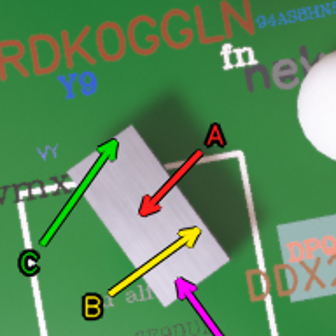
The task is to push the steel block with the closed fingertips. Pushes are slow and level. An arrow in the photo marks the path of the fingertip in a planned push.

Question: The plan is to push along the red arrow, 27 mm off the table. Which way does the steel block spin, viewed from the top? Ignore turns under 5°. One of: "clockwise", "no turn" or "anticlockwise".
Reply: anticlockwise
